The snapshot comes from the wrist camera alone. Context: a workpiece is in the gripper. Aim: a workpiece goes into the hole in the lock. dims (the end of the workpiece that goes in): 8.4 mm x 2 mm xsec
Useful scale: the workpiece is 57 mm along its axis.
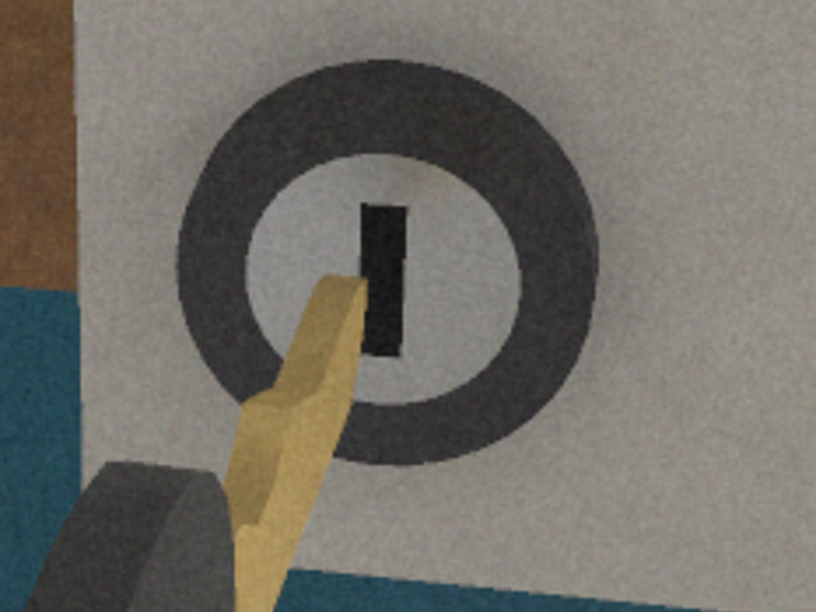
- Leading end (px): [345, 299]
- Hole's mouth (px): [381, 281]
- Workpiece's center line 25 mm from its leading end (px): [237, 555]
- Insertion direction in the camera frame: [0.22, -0.41, 0.89]
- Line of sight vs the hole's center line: 25°
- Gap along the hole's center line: 9.8 mm
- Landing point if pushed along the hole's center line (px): [369, 221]
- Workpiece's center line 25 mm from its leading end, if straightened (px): [262, 558]

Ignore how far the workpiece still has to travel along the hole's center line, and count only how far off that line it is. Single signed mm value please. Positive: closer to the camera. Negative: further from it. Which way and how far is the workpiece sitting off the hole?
3.1

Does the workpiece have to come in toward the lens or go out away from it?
out

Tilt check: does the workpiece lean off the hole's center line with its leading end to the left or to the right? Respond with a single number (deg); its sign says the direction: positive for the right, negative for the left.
+2

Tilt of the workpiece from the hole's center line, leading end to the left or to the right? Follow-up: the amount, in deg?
Right, 2°
